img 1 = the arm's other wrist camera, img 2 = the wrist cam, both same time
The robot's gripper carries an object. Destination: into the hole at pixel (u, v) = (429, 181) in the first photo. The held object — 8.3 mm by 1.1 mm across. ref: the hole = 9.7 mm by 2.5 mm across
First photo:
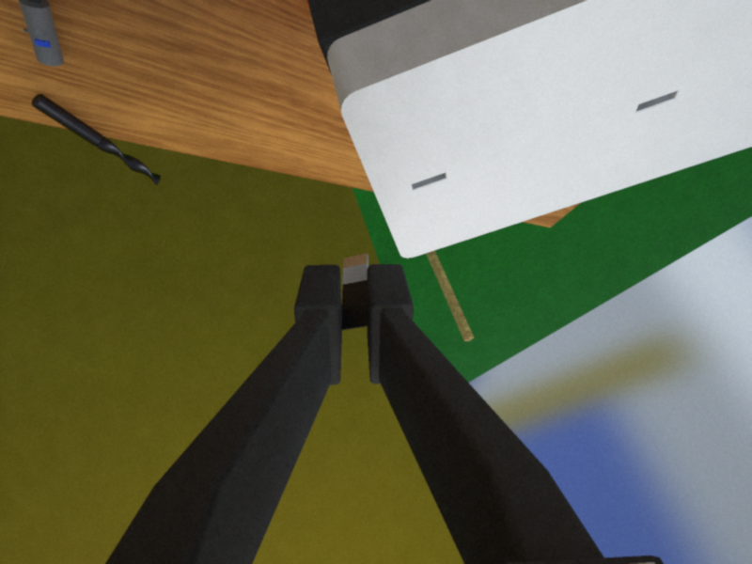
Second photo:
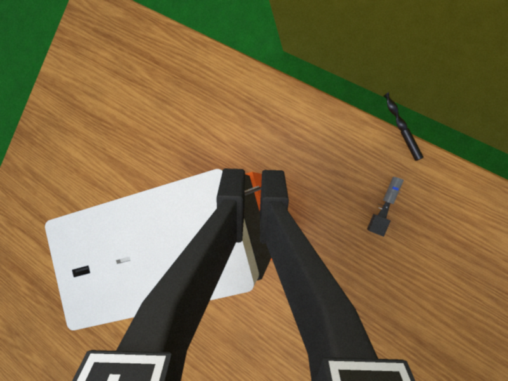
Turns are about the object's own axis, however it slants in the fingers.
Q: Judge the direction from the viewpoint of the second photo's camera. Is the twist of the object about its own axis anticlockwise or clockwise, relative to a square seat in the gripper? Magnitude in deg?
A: 22.2° anticlockwise
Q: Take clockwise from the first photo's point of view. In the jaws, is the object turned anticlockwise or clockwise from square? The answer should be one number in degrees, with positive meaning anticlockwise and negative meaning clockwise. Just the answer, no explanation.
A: 22.2
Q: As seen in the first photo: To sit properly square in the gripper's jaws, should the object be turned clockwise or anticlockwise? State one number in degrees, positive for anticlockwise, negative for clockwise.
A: -22.2
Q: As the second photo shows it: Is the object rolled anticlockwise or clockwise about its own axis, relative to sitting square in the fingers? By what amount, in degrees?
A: 22.2° anticlockwise
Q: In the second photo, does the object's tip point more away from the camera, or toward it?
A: Away
